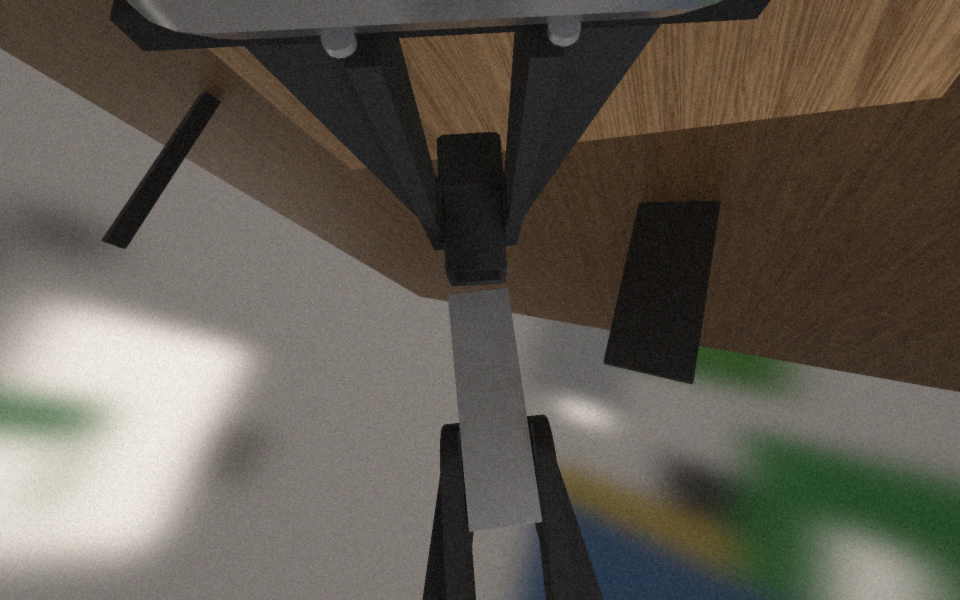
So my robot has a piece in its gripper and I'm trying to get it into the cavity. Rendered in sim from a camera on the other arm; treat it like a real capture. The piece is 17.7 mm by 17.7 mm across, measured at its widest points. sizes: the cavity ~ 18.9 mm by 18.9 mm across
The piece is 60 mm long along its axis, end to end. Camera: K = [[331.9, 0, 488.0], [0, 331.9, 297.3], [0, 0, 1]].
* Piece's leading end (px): (478, 298)
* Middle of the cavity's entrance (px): (477, 277)
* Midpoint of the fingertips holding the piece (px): (494, 420)
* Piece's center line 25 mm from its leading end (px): (488, 379)
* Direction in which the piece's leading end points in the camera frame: [-0.12, -0.95, 0.28]
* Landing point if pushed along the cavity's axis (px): (476, 253)
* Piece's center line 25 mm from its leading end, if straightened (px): (483, 380)

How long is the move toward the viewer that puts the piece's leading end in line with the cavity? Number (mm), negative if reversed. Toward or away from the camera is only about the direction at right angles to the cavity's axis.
-30.3

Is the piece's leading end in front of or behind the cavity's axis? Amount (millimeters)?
30.3 mm in front

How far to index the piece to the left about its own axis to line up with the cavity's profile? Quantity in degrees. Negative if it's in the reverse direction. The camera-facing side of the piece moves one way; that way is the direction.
0

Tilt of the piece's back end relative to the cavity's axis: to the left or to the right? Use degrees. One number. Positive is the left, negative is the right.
-3

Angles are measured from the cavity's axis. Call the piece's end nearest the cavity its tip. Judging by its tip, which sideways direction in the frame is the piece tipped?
Left

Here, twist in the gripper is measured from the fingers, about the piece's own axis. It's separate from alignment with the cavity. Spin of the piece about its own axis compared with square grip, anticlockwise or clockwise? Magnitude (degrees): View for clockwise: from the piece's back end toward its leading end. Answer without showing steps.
0°

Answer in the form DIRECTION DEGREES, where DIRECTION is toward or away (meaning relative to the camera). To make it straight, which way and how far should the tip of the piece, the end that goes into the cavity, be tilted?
toward 5
